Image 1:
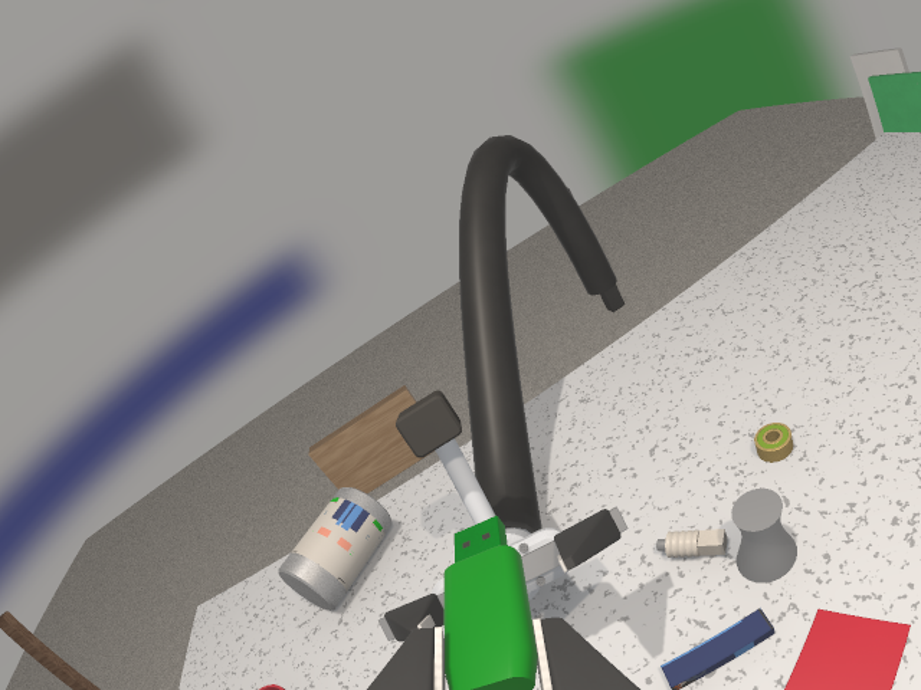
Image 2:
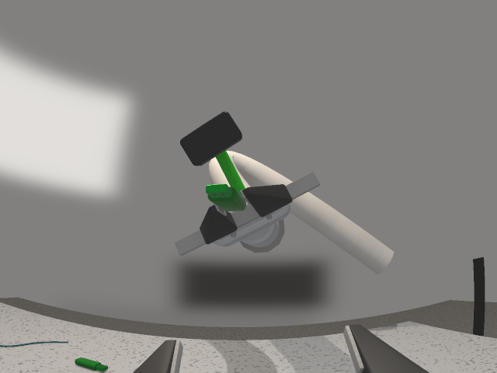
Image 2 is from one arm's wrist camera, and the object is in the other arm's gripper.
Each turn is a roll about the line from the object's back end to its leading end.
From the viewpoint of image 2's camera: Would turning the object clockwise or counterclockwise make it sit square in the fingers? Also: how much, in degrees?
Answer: counterclockwise, 25 degrees
